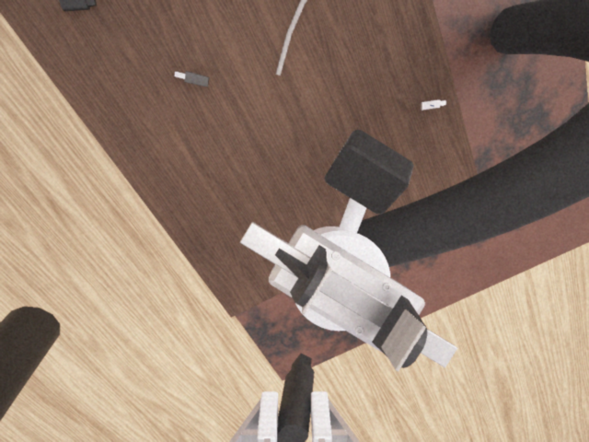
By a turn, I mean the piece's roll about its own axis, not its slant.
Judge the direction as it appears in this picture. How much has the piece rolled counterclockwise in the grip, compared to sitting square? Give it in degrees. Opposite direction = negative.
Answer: -29

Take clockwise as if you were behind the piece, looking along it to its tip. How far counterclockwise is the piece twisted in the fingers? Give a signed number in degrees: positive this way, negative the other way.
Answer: -29

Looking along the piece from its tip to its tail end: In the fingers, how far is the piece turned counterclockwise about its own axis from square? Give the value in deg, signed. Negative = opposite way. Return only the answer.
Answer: 29
